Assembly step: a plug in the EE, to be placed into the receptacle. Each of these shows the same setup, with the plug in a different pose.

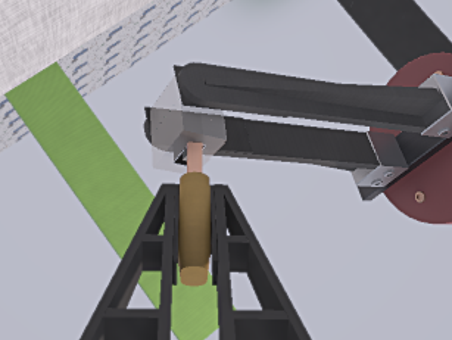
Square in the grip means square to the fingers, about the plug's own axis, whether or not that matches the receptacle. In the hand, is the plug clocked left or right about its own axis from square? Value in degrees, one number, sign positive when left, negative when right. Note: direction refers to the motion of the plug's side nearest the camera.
0
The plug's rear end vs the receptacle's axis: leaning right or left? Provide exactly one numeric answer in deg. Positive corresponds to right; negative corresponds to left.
-5

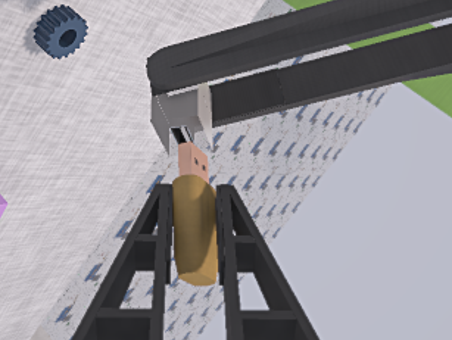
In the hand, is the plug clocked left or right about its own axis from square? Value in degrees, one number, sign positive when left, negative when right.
29
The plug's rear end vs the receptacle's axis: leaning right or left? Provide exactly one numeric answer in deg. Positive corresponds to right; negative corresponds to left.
1

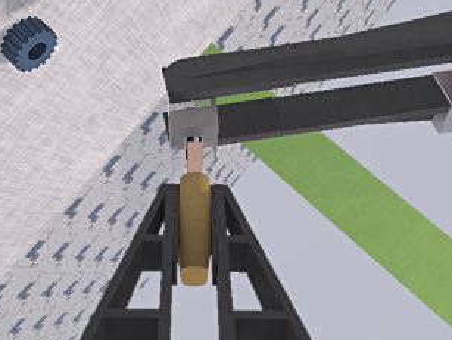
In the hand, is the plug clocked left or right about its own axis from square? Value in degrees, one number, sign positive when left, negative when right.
0
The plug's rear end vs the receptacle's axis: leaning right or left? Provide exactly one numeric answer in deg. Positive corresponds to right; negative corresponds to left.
-4

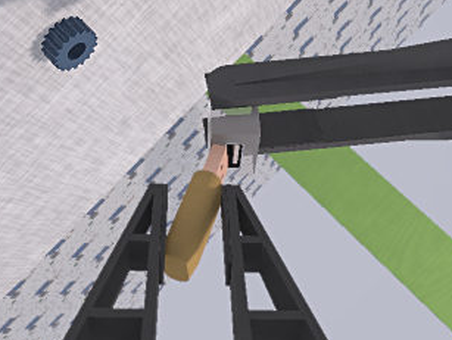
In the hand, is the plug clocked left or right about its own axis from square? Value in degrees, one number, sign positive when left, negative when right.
5
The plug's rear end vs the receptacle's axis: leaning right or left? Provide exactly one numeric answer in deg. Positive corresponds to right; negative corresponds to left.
-19

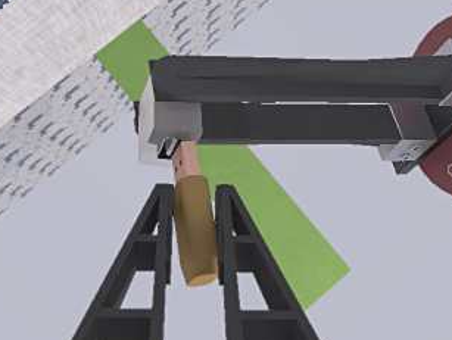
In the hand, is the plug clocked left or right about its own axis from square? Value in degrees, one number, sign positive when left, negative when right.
-15
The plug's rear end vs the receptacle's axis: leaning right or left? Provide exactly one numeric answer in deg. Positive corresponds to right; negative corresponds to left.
6

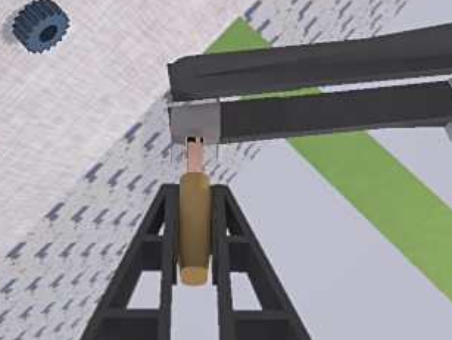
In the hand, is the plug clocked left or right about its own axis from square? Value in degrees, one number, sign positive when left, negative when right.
0
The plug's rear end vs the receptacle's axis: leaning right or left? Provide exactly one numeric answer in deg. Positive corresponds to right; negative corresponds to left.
0
